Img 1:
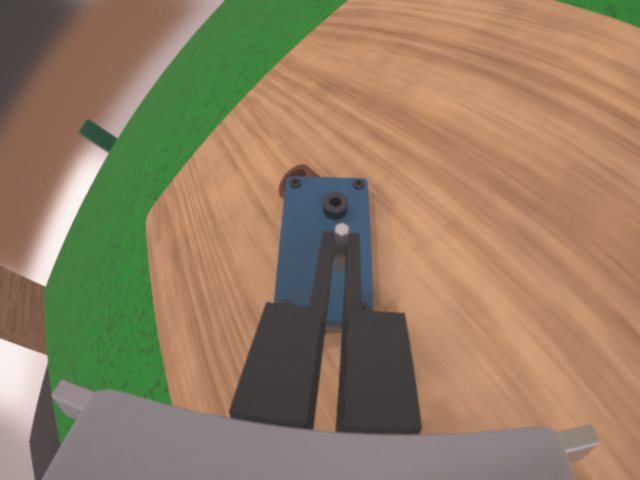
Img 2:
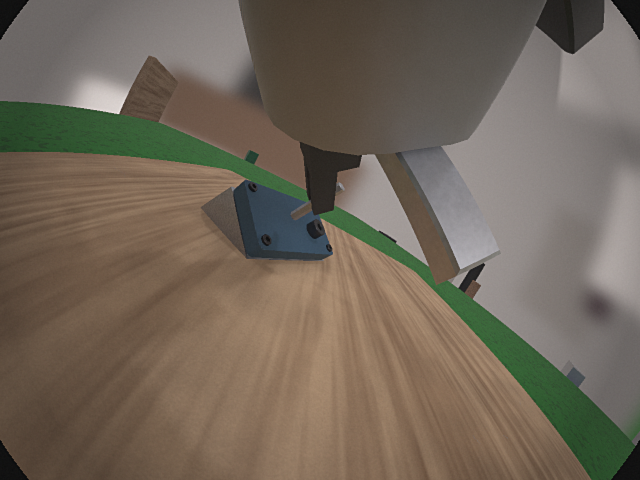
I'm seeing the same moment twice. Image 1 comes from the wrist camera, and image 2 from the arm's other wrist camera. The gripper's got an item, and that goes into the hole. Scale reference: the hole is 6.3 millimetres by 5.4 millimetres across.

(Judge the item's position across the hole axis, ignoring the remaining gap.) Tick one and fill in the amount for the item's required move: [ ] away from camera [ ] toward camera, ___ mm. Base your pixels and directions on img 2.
Away from camera, 36.0 mm

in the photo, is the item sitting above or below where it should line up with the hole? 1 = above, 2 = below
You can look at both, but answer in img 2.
1

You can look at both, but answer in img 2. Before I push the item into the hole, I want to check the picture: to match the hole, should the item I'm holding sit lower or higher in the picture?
lower

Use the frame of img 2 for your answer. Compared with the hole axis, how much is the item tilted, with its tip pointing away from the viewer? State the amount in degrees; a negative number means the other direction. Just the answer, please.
0
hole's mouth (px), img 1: (335, 201)
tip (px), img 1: (338, 268)
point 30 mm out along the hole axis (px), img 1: (337, 162)
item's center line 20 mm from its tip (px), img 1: (340, 247)
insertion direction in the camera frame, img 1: [0.01, 0.48, 0.88]
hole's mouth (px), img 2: (320, 226)
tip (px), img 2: (293, 216)
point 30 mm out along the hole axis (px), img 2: (355, 207)
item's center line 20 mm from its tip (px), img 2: (320, 199)
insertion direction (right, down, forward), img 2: [-0.80, 0.42, 0.43]
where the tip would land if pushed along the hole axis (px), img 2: (287, 220)
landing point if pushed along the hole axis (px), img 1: (338, 272)

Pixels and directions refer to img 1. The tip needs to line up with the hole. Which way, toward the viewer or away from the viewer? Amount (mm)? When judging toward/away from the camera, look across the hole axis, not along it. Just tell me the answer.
away, 38.7 mm

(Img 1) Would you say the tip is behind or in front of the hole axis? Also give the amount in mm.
in front, 38.7 mm
